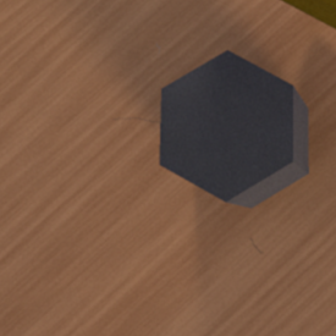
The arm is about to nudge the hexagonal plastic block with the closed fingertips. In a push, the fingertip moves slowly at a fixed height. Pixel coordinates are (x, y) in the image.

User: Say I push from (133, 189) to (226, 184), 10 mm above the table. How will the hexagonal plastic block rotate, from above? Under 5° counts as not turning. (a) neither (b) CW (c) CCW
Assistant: c
